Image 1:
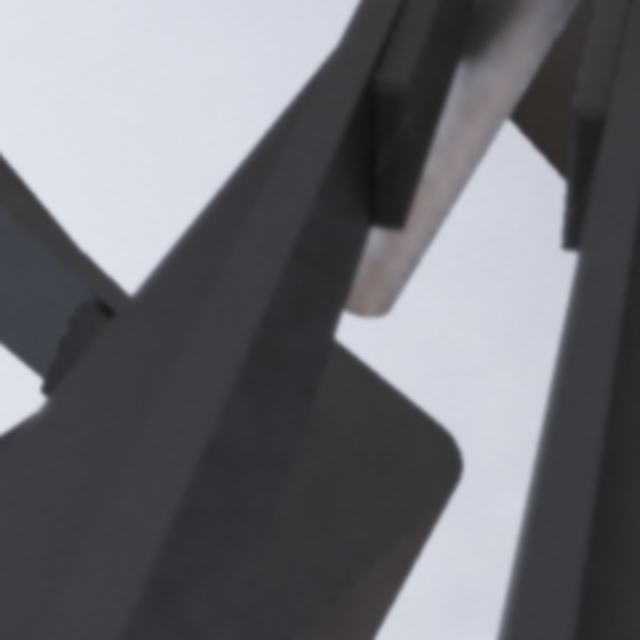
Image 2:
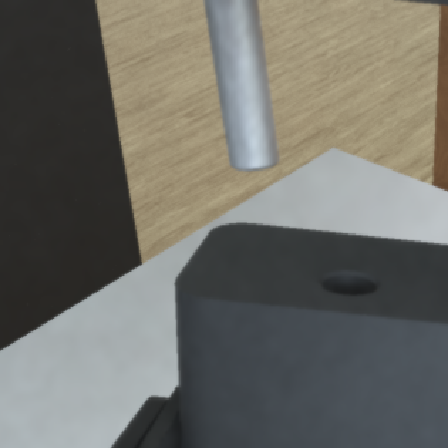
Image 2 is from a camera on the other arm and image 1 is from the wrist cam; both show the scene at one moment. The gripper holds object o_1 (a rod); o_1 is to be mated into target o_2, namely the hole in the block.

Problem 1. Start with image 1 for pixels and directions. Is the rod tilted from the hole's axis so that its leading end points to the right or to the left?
Left
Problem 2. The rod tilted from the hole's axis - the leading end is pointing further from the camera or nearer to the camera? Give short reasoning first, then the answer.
Leading end at [355, 295]
20 mm back along its center line: [482, 82]
If it were straight, that would be at [452, 90]
The difference has a component of 21.5 px further from the camera
At about 8.3 px/mm, that's 21.5 / 8.3 = 2.6 mm
Its tail end leans asin(2.6 / 20) = 7° that way, so its leading end points nearer to the camera
=> Nearer
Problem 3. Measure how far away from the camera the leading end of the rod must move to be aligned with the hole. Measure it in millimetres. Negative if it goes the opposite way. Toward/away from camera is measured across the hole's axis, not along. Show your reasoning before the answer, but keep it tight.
Image 1: leading end at [355, 295], hole at [164, 457]
Image 2: leading end at [255, 165], hole at [349, 282]
Let g be the gap along the axis, d the offset away from image 1's camera, and s the offset to the right in image 1
s ≈ 7.6 mm
In image 1 it looks 15.0 mm out along the axis: 0.68 g + 0.73 d - 0.03 s = 15.0
In image 2 it looks 12.7 mm out along the axis: 0.92 g - 0.11 d + 0.38 s = 12.7
Solving: g = 11.8 mm, d = 9.8 mm
=> -9.8
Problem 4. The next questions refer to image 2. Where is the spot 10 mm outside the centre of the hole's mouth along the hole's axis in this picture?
[353, 201]
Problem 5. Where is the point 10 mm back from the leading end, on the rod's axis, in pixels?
[242, 75]
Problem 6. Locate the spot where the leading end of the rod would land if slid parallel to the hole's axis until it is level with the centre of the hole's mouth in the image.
[255, 261]
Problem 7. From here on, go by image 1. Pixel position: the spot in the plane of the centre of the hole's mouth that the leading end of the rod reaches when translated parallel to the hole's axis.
[303, 405]
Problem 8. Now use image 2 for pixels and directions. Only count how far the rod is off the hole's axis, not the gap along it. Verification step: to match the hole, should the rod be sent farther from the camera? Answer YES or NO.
NO
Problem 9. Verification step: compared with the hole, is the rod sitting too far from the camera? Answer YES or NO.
YES
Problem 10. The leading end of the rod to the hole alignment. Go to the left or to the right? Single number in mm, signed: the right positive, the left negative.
11.2
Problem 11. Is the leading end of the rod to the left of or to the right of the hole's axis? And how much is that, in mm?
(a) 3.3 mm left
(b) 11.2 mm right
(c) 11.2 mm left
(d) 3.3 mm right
c
